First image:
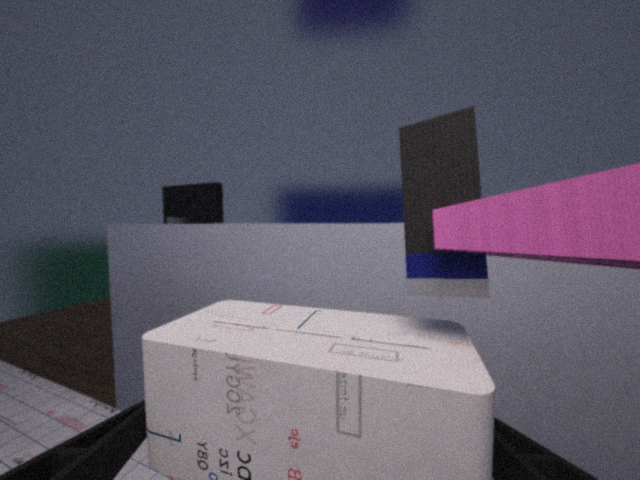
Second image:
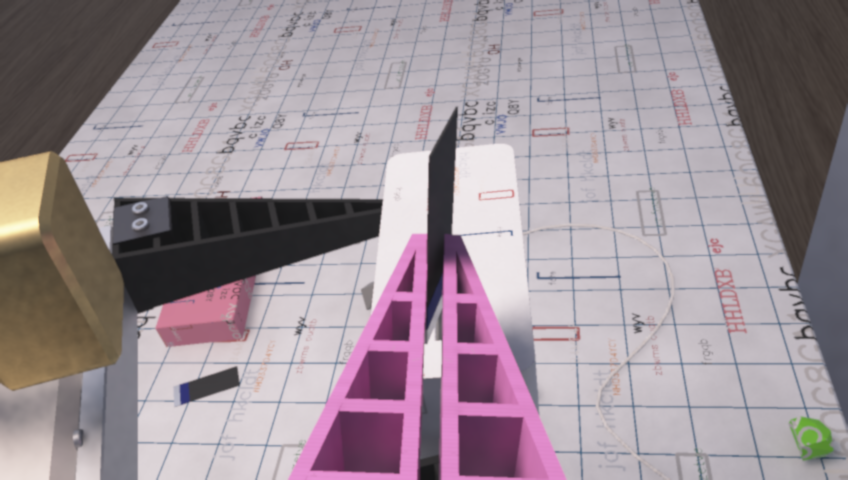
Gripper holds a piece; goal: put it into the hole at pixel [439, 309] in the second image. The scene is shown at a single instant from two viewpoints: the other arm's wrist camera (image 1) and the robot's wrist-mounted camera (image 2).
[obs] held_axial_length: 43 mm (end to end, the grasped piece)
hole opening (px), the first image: (389, 342)
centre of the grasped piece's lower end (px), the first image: (445, 296)
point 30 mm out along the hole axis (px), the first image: (390, 217)
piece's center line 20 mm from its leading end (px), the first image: (440, 210)
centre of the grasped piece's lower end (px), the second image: (437, 314)
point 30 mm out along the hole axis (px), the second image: (419, 207)
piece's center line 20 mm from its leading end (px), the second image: (440, 237)
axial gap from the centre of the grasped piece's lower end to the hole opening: 12 mm
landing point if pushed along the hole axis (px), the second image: (445, 351)
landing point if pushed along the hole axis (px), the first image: (444, 347)
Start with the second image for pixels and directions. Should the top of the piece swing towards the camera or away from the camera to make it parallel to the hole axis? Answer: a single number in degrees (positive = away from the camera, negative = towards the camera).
-2.1
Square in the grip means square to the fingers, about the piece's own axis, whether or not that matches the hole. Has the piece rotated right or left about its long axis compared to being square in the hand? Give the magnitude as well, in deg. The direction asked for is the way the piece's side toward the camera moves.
14.9° left
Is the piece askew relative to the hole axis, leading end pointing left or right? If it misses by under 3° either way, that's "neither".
left
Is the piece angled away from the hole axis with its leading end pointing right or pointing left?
left
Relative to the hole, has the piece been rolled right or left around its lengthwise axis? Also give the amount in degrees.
14.9° left
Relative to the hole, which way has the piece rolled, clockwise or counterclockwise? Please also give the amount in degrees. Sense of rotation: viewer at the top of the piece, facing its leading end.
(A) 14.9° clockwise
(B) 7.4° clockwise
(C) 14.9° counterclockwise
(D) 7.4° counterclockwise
A
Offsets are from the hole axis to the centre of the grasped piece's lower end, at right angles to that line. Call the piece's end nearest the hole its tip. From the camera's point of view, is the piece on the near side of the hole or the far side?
The near side.
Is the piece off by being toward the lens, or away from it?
Toward the lens, 12 mm.
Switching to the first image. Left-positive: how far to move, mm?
12 mm
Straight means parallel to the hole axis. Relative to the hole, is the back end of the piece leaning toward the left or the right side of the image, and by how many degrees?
Toward the left side, 3.8 degrees
